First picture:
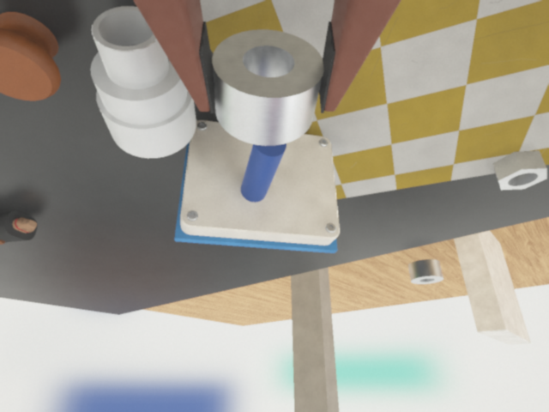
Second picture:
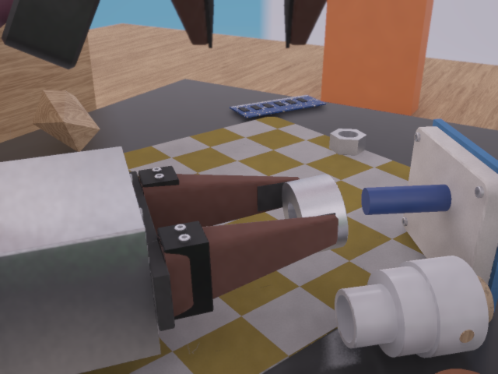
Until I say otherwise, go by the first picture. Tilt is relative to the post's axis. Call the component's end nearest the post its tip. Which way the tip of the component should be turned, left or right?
It should be turned to the left.

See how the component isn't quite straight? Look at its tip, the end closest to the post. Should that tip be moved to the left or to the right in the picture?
Left

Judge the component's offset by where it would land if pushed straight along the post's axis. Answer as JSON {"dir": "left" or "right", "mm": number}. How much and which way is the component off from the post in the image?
{"dir": "left", "mm": 6.0}

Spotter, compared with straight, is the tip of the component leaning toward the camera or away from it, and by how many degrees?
Toward the camera, 5°
